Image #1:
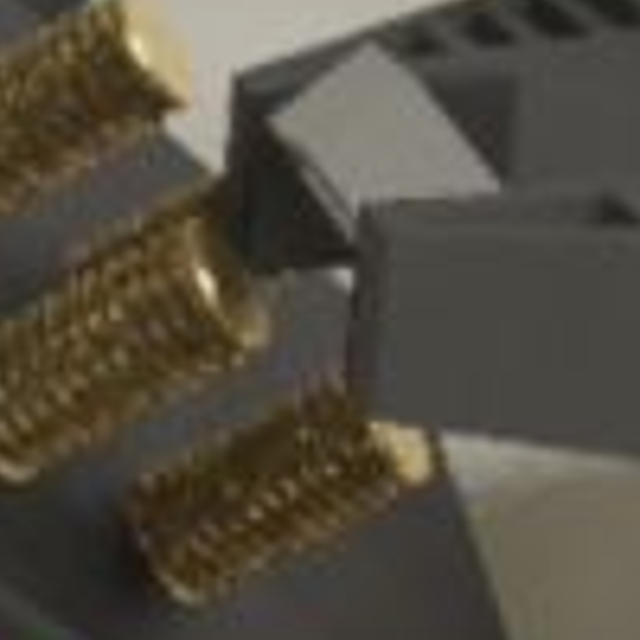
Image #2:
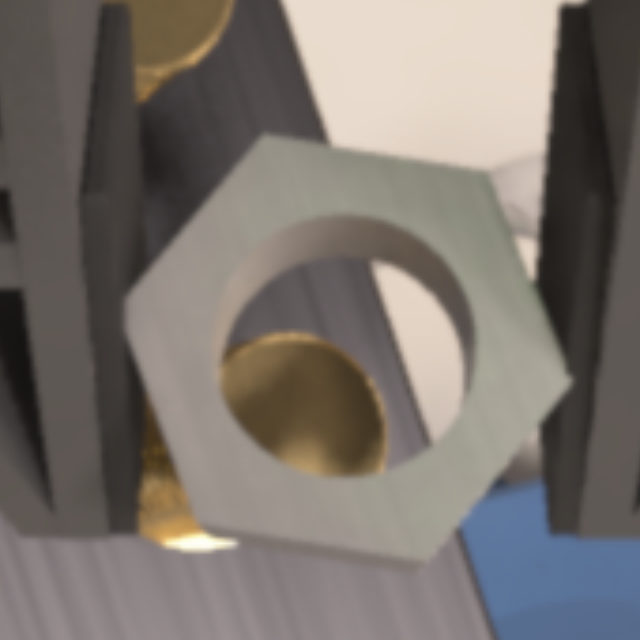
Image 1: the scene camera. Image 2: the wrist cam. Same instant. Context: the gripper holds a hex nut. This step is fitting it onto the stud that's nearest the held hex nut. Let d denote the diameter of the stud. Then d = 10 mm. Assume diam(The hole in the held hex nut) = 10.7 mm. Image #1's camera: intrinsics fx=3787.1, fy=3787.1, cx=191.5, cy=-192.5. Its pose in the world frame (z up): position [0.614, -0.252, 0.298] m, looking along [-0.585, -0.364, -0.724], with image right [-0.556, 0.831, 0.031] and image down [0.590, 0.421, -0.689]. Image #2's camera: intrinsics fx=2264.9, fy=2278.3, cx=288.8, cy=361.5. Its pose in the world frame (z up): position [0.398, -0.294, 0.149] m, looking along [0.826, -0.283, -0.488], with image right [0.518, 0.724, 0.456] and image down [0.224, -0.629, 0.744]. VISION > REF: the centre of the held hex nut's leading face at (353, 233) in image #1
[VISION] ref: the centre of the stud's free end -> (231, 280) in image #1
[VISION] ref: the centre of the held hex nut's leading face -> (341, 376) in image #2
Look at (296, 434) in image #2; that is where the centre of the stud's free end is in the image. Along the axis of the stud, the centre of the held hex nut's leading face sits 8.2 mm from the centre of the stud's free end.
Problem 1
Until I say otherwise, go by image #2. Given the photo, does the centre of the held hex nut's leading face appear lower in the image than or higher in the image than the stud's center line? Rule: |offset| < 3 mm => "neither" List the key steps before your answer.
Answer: Leading end at (341, 376), stud at (296, 434)
Gap along the axis ≈ 8.2 mm
Pushed straight on, it lands at (278, 391)
Its miss has a component of 45.6 px toward the top of the picture
Scale that way ≈ 21.24 px/mm
Offset = 45.6 / 21.24 = 2.1 mm
So: neither
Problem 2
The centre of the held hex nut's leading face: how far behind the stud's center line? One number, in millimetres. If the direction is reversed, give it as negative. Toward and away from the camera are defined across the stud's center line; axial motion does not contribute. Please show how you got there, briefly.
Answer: Image #2: leading end at (341, 376), stud at (296, 434)
Image #1: leading end at (353, 233), stud at (231, 280)
Let g be the gap along the axis, d the offset away from image #2's camera, and s the offset downward in image #2
s ≈ -2.1 mm
In image #2 it looks 2.4 mm out along the axis: 0.35 g + 0.94 d + 0.03 s = 2.4
In image #1 it looks 8.4 mm out along the axis: 0.96 g - 0.2 d - 0.21 s = 8.4
Solving: g = 8.2 mm, d = -0.4 mm
So: -0.4
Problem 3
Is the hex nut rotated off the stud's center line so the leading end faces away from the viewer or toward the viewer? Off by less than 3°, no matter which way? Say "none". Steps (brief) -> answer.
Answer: Leading end at (341, 376)
10 mm back along its center line: (344, 338)
If it were straight, that would be at (432, 353)
The difference has a component of 76.6 px toward the viewer
At about 23.17 px/mm, that's 76.6 / 23.17 = 3.3 mm
Its back end leans asin(3.3 / 10) = 19° that way, so its leading end points away from the viewer
So: Away
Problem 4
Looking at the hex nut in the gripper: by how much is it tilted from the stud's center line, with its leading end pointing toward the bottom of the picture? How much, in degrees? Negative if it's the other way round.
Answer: 8
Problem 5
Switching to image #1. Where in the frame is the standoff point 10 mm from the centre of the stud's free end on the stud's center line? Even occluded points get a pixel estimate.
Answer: (361, 207)
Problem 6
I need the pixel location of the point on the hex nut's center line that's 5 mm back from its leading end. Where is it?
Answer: (414, 186)
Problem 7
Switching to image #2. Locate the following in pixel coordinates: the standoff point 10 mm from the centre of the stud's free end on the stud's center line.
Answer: (376, 419)
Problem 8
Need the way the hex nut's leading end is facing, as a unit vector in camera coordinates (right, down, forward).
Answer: [0.01, 0.15, 0.99]
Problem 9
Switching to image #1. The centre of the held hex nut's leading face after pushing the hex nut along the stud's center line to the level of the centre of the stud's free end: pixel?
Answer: (246, 292)
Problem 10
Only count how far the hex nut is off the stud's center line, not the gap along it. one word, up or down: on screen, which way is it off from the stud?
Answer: down
